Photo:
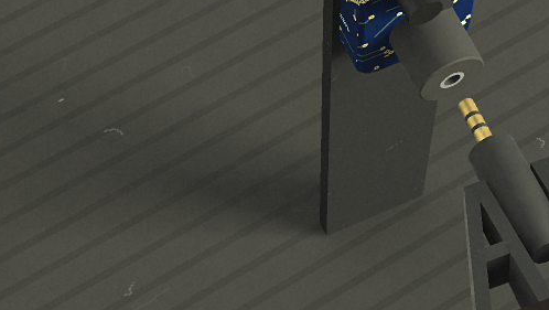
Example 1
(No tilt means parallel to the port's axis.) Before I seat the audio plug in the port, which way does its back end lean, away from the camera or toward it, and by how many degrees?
Toward the camera, by 13 degrees.
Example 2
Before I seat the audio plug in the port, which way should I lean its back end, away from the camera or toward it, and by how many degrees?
Away from the camera, by 13 degrees.
